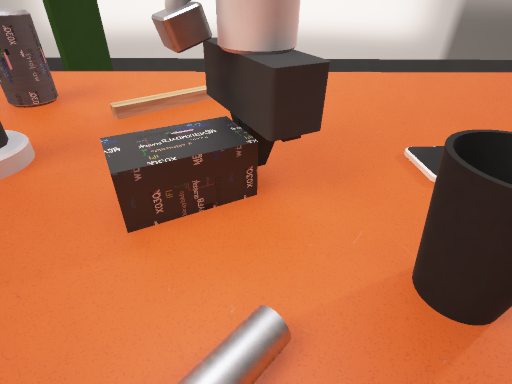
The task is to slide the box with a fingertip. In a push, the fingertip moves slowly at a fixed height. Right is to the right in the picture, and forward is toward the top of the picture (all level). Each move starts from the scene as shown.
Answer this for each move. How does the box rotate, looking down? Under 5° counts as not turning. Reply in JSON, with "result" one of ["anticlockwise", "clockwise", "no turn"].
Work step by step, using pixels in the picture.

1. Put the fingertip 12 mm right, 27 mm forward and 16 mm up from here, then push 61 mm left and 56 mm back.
Center of mass: (182, 167)
Path: (266, 137) to (199, 163)
The line of the push goes through the center of mass.
That leaves almost no lever to turn it.
Answer: {"result": "no turn"}

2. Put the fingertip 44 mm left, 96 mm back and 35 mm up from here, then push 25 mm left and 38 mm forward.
Center of mass: (182, 167)
Path: (189, 187) to (166, 160)
Looking along the push, its line passes 16 mm left of the center of mass.
Pushing on the left turns it clockwise.
Answer: {"result": "clockwise"}

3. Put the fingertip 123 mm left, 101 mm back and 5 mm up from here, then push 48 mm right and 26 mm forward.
Center of mass: (182, 167)
Path: (82, 224) to (159, 203)
Looking along the push, its line passes 25 mm right of the center of mass.
Pushing on the right turns it counterclockwise.
Answer: {"result": "anticlockwise"}

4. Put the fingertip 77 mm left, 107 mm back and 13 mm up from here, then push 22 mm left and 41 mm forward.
Center of mass: (182, 167)
Path: (142, 223) to (130, 188)
Looking along the push, its line passes 45 mm left of the center of mass.
Pushing on the left turns it clockwise.
Answer: {"result": "clockwise"}

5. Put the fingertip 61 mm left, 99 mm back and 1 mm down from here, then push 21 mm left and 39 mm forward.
Center of mass: (182, 167)
Path: (171, 230) to (156, 198)
Looking along the push, its line passes 27 mm left of the center of mass.
Pushing on the left turns it clockwise.
Answer: {"result": "clockwise"}
